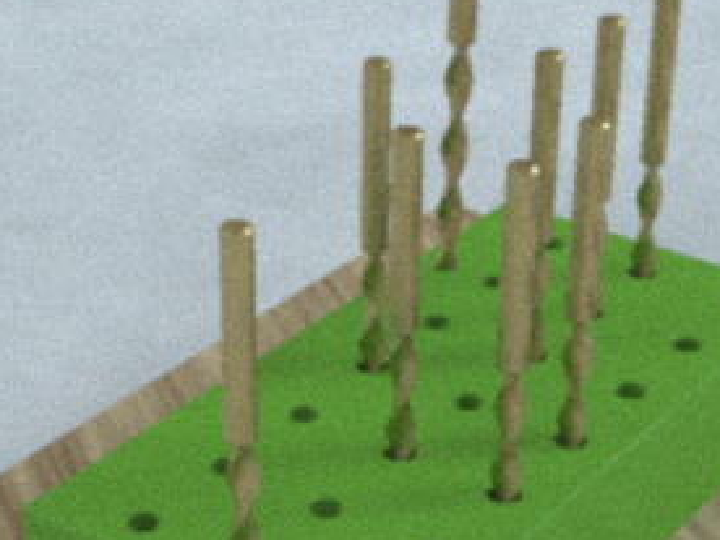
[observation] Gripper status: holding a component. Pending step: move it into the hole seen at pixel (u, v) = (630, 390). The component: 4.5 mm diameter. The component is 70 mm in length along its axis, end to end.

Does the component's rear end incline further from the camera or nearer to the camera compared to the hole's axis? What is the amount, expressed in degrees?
0 deg
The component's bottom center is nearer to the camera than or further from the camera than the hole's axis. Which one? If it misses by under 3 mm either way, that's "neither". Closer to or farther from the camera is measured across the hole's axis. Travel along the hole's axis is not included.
further
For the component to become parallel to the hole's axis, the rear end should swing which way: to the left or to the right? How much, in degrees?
left, 1 deg
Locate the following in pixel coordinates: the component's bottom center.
(446, 268)
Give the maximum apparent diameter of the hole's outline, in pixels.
31 px
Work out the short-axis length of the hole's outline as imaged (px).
16 px
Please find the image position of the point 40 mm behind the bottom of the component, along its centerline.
(461, 33)
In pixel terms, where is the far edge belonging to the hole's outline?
(629, 382)
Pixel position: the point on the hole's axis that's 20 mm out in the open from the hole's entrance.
(640, 278)
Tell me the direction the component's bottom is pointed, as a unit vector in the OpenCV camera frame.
[-0.03, 0.86, 0.52]
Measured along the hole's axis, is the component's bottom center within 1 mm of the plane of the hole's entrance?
no
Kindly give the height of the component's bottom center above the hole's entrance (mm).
14.5 mm
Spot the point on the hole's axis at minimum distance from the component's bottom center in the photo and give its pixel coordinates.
(637, 309)
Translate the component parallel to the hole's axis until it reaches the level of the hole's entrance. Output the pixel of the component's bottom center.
(443, 346)
